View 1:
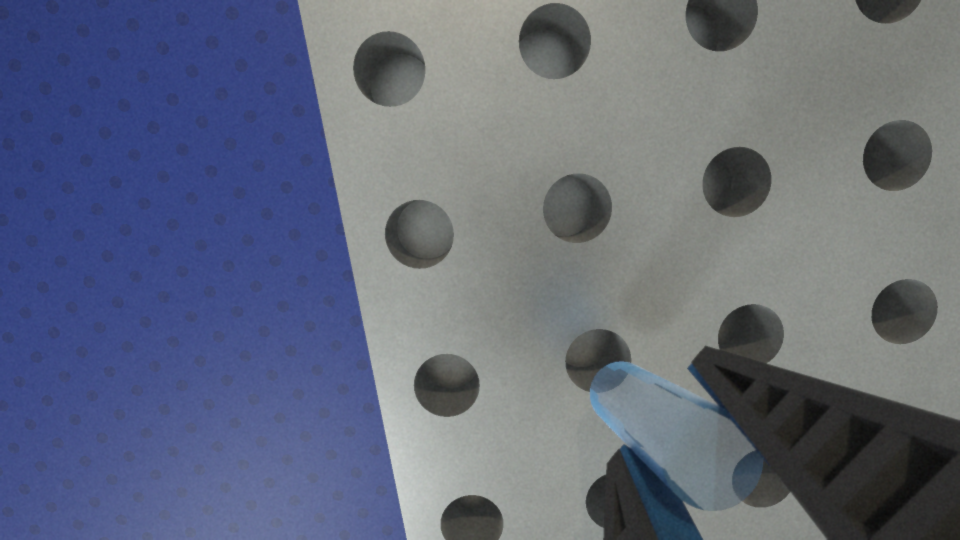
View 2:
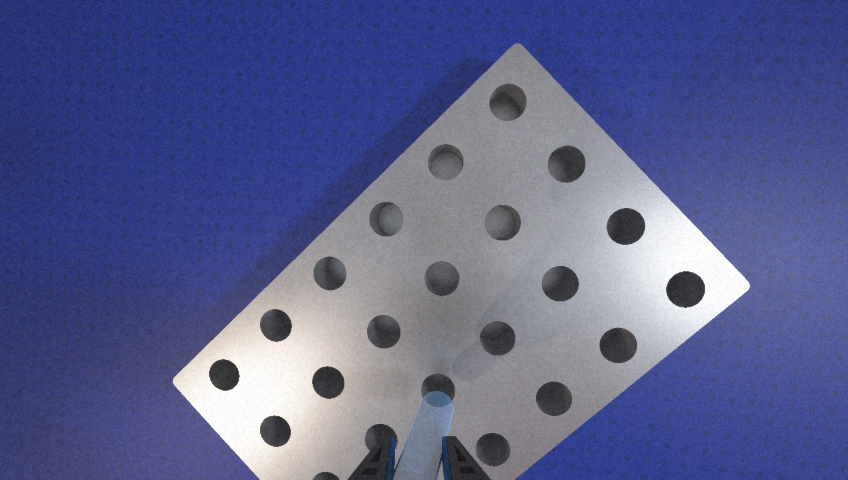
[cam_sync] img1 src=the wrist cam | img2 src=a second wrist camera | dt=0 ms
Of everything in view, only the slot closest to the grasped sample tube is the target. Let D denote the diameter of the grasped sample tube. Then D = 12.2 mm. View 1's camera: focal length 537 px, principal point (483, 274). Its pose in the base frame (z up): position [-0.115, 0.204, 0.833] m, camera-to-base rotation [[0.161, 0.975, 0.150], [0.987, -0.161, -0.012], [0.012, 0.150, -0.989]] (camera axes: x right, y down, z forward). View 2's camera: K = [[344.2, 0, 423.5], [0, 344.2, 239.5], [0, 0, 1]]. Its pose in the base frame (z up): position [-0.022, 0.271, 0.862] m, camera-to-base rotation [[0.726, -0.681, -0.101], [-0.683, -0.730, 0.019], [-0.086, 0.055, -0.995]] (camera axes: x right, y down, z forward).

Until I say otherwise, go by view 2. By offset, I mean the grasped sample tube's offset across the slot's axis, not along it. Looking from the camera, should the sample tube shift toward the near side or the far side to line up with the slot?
Far side
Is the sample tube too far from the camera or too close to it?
Too close to the camera, by 2 mm.
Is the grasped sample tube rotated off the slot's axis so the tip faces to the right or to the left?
right
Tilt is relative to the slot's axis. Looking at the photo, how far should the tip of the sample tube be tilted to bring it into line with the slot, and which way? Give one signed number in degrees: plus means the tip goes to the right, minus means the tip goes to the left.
-8°
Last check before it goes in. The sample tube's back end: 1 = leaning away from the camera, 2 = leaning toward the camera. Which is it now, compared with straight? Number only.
1
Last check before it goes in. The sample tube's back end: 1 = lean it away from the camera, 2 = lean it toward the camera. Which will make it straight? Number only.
2
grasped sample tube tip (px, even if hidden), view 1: (620, 392)
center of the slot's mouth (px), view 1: (598, 361)
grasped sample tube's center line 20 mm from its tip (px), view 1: (656, 419)
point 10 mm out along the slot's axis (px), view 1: (609, 376)
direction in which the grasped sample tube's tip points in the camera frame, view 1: [-0.03, 0.02, 1.00]
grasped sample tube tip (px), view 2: (438, 404)
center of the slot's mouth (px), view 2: (438, 390)
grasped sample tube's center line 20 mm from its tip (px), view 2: (426, 441)
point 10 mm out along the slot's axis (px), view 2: (436, 403)
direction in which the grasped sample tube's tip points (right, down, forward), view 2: [0.23, -0.13, 0.96]
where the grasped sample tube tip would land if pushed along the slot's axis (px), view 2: (439, 386)
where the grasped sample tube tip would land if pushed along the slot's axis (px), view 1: (602, 368)
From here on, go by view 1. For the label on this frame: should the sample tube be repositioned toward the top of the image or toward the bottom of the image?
Top
